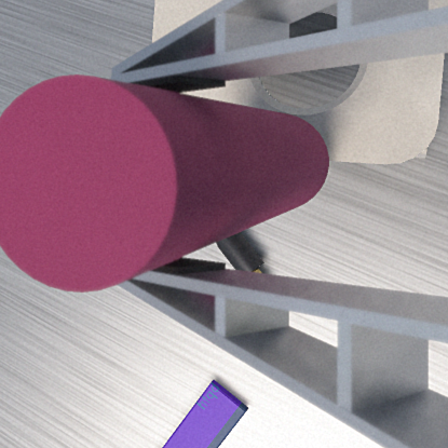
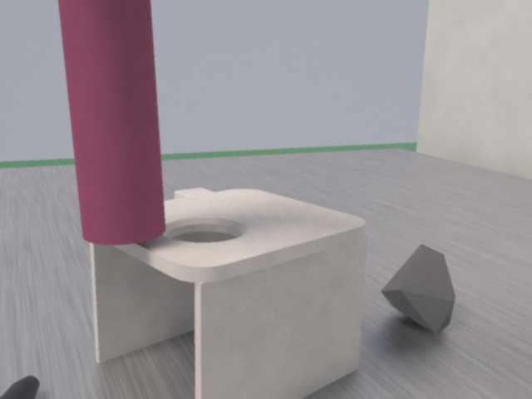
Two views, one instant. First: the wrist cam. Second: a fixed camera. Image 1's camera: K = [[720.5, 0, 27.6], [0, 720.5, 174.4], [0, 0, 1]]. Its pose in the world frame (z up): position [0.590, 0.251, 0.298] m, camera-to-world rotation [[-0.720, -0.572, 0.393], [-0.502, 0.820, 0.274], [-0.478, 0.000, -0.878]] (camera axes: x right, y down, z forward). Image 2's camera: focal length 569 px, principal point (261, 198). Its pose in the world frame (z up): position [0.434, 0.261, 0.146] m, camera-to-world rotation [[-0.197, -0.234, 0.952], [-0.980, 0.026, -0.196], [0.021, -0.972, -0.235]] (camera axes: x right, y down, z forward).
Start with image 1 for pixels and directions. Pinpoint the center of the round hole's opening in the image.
(305, 58)
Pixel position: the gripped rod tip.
(276, 162)
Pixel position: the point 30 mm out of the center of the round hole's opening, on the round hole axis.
(288, 40)
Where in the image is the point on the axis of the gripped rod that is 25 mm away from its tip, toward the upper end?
(256, 164)
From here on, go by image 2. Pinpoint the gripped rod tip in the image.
(124, 232)
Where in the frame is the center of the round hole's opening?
(204, 229)
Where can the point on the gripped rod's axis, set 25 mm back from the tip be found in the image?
(118, 158)
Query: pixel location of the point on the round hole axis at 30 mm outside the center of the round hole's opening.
(204, 147)
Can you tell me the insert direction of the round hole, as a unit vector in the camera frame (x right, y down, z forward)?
[-0.02, 0.97, 0.24]
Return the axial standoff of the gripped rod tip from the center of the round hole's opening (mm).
3
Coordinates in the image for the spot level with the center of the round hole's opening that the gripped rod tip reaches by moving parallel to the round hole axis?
(125, 241)
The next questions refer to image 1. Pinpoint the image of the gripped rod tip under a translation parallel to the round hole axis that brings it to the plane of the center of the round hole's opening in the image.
(278, 162)
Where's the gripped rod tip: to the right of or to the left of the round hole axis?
Left
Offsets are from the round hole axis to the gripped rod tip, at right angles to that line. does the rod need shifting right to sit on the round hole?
yes
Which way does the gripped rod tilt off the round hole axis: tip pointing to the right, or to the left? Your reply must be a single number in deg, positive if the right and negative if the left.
+1.4
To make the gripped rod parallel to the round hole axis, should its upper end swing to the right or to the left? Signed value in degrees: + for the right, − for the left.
+1.4
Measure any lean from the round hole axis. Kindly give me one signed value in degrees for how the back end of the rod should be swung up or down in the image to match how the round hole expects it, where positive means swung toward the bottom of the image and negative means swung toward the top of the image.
-2.1°
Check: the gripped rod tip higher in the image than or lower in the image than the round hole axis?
Lower
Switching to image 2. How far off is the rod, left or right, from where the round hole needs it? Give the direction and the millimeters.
27 mm left
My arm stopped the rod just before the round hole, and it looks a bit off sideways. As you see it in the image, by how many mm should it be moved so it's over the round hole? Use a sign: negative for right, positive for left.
-27 mm
